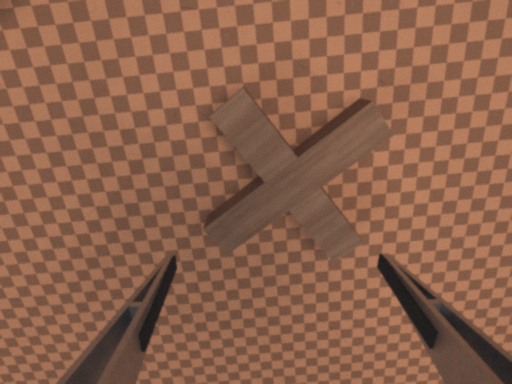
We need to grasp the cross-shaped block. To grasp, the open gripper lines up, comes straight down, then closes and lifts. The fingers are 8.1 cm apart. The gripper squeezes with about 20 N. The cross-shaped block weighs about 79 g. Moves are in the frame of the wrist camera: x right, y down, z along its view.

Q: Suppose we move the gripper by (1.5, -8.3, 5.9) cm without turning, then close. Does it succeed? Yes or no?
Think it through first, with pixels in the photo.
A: Open fingertips: (227, 100) and (362, 99)
Their height above the table: 1.3 cm
Way in: a finger hits the cross-shaped block at (224, 103).
Answer: No

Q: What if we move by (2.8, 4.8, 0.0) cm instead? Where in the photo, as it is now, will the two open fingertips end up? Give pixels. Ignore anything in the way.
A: (247, 381) and (447, 379)

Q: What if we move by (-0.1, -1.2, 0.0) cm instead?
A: (175, 232) and (376, 230)

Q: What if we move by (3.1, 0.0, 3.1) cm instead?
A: (254, 247) and (414, 246)

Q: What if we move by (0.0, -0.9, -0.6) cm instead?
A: (172, 241) and (384, 240)
